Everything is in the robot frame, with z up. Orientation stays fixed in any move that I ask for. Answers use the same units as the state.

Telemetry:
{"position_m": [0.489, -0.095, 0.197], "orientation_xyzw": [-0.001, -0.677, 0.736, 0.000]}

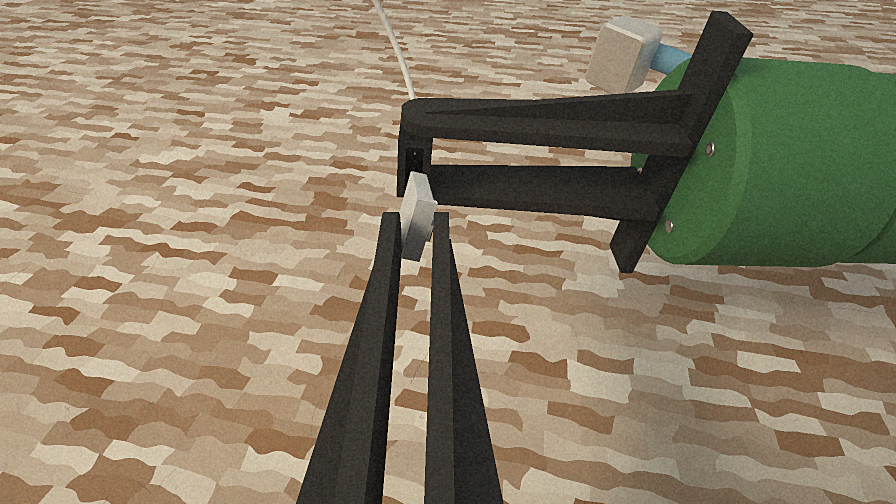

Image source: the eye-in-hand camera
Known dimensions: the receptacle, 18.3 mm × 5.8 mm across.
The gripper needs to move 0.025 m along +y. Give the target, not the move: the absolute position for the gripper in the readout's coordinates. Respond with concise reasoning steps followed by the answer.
Now at [0.489, -0.095, 0.197]
Move by [0.000, 0.025, 0.000]
x: 0.489 + 0.000 = 0.489
y: -0.095 + 0.025 = -0.070
z: 0.197 + 0.000 = 0.197
=> [0.489, -0.070, 0.197]

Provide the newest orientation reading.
[-0.001, -0.677, 0.736, 0.000]
